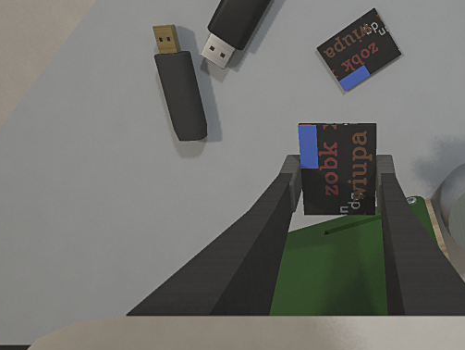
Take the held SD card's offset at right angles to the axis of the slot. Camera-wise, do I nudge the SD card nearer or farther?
farther
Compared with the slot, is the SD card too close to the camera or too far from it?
Too close
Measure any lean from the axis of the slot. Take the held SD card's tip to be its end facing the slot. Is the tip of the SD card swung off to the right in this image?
No.
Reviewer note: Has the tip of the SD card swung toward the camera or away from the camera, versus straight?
The tip has swung 5.4° away from the camera.
